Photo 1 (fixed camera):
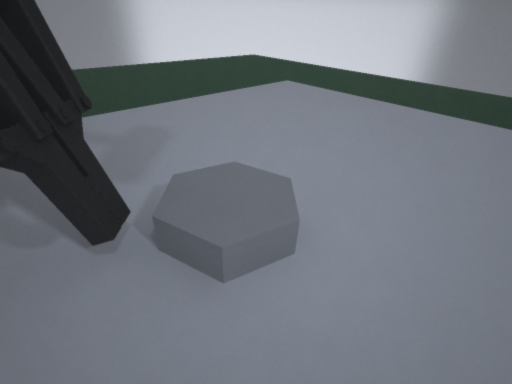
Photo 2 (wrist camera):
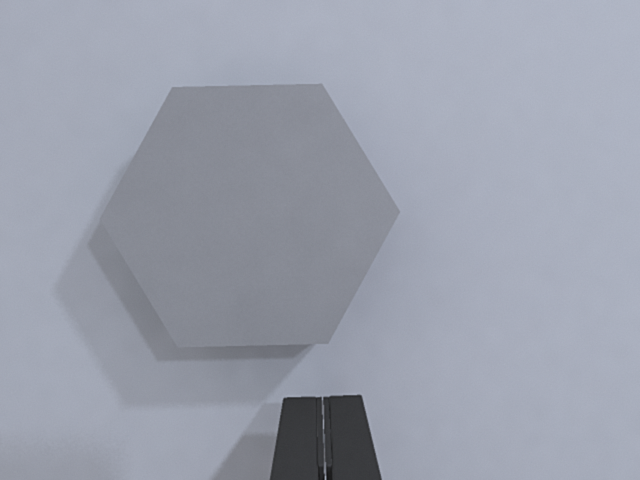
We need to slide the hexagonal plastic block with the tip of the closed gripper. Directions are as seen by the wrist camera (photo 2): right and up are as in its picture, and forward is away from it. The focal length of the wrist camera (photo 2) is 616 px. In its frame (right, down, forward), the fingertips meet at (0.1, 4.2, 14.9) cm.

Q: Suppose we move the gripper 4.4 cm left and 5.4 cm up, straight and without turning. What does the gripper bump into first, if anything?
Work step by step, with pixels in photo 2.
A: Path of the gripper's tip: (323, 413) to (140, 188)
Height above the table: 1.1 cm to 1.1 cm
After 1.8 cm, a finger hits the hexagonal plastic block at (312, 338).
Answer: The hexagonal plastic block

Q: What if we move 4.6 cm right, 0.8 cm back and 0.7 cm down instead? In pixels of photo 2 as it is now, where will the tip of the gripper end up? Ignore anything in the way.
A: (525, 457)

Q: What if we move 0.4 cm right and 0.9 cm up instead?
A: (341, 374)

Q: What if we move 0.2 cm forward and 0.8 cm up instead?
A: (323, 380)
